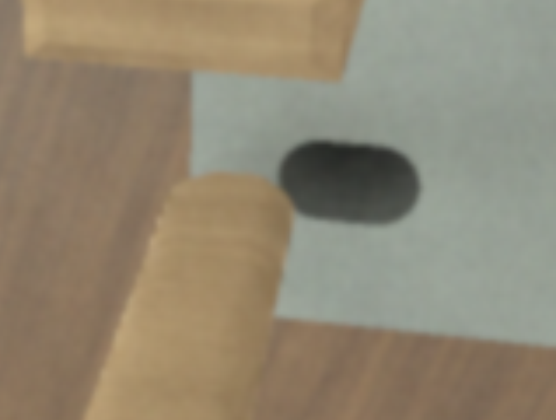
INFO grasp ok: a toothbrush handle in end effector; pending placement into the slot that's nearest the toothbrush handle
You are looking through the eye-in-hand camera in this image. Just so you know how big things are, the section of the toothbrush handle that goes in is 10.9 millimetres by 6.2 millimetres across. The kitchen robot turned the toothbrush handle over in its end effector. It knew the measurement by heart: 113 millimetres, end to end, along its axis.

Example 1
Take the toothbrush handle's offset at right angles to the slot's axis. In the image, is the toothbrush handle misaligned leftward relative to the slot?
Yes

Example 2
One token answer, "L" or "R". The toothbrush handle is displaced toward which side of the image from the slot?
L

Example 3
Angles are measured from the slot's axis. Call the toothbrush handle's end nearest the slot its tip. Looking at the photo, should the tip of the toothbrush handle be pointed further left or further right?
It should be pointed further right.

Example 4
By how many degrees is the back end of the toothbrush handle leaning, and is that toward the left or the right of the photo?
2°, toward the right.
